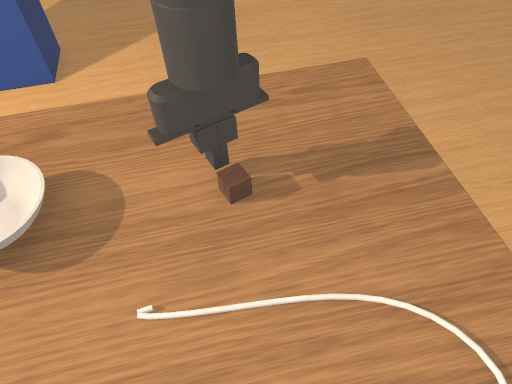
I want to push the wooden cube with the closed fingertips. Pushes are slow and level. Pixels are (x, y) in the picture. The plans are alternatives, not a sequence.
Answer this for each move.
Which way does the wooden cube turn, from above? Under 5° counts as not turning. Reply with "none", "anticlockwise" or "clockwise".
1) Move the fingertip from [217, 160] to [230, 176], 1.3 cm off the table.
none
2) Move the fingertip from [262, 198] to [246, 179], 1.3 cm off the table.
anticlockwise
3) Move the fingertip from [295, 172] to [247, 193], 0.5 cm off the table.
clockwise
